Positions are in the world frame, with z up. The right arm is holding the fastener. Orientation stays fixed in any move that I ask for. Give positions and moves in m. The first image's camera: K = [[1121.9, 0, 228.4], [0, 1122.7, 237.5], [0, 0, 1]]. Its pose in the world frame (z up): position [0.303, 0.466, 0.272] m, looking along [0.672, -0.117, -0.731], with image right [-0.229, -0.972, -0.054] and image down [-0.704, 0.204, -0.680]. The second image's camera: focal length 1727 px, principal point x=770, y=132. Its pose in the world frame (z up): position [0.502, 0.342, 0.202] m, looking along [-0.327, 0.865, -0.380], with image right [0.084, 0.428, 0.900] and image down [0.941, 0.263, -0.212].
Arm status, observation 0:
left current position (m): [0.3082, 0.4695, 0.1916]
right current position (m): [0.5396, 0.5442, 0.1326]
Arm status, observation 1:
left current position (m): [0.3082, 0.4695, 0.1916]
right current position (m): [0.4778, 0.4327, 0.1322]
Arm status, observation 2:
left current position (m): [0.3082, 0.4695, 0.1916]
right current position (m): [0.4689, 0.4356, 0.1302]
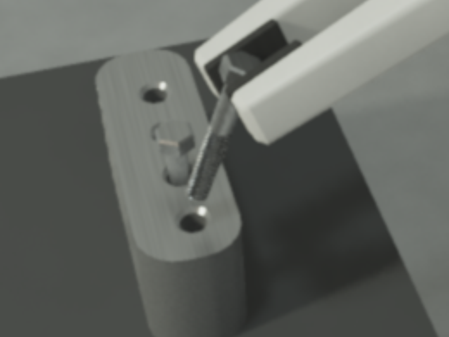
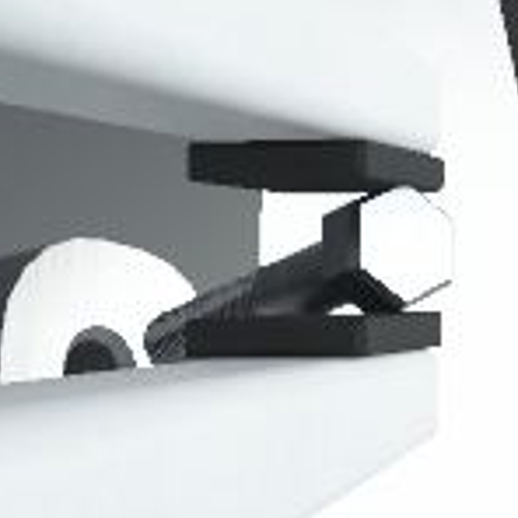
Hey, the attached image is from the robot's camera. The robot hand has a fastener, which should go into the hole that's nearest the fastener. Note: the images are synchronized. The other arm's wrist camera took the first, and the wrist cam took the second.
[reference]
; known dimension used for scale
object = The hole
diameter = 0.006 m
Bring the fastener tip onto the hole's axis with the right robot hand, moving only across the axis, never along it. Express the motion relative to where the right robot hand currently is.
[0.0010, 0.0011, 0.0000]
